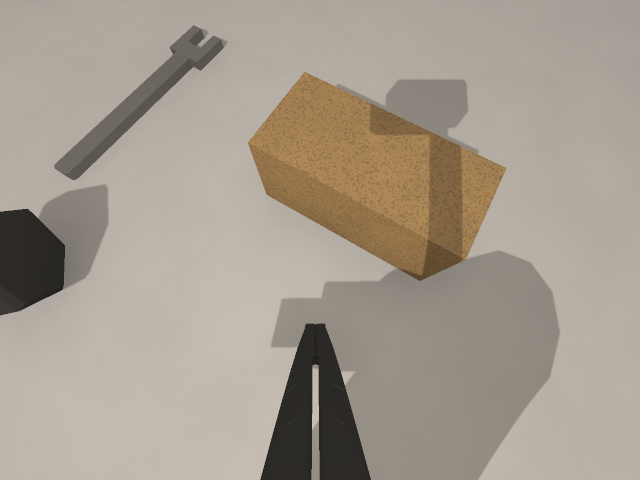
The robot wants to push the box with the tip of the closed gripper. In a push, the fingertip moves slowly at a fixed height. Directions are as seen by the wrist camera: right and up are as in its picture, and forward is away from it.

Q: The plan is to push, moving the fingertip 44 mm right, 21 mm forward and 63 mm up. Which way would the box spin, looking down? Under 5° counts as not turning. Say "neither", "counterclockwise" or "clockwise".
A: counterclockwise
